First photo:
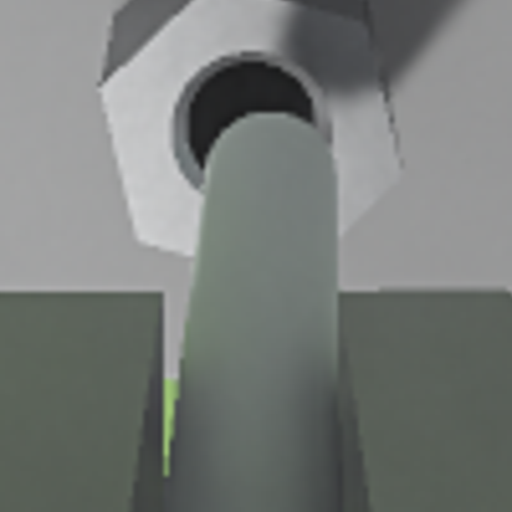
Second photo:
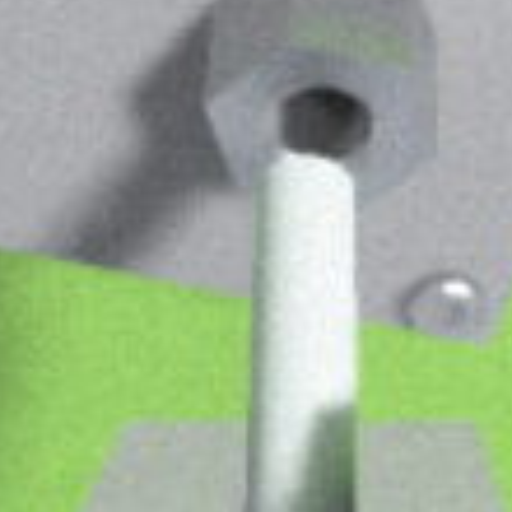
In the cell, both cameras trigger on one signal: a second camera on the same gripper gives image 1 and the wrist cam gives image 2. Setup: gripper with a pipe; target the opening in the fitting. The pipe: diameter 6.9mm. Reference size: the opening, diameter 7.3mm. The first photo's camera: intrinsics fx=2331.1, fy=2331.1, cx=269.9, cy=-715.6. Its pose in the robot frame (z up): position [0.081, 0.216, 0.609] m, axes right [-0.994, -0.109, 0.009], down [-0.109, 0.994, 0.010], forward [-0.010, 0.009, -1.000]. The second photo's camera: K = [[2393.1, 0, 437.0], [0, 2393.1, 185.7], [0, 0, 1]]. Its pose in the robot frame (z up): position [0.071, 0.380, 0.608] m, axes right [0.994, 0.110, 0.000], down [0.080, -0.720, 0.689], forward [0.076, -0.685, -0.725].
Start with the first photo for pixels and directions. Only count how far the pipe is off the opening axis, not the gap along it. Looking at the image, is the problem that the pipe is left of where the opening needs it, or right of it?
It's right of it.

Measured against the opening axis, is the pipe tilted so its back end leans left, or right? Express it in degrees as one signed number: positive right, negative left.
-2

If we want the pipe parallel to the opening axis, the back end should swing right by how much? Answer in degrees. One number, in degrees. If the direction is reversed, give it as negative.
2

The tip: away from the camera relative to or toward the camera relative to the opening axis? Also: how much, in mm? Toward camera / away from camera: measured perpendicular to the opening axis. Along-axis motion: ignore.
0 mm

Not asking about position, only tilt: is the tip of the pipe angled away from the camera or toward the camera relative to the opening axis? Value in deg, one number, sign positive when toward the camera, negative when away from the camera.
-1
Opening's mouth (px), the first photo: (251, 132)
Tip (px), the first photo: (271, 177)
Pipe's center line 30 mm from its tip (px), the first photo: (255, 462)
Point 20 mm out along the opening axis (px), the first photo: (252, 292)
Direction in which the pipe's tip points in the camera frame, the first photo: [0.02, 0.01, 1.00]
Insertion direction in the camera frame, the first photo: [-0.01, -0.01, 1.00]
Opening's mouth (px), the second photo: (322, 132)
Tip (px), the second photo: (304, 191)
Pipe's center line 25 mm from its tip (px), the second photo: (301, 472)
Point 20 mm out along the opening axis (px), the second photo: (311, 335)
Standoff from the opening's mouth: 6 mm
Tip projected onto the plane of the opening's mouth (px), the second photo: (308, 131)
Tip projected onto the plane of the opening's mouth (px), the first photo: (269, 133)
